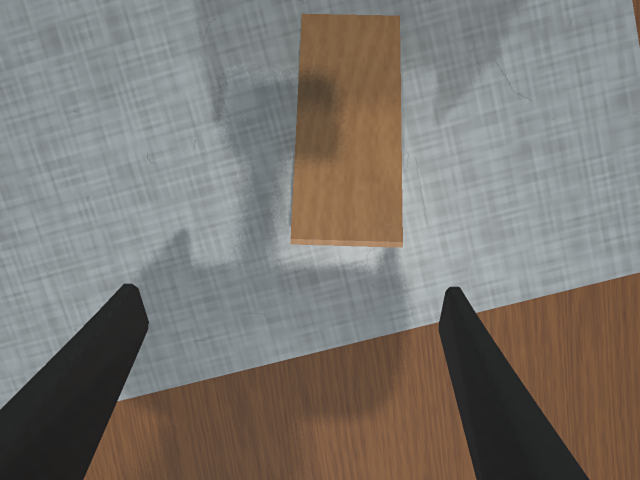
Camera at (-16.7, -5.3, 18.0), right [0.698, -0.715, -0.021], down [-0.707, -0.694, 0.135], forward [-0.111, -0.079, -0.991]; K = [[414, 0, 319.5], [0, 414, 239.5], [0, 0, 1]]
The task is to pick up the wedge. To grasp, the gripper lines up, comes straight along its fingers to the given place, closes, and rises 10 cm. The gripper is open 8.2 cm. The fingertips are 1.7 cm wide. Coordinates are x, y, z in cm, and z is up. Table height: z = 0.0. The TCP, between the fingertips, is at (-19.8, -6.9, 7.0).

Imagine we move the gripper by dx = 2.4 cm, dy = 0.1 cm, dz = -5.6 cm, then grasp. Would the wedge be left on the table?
No
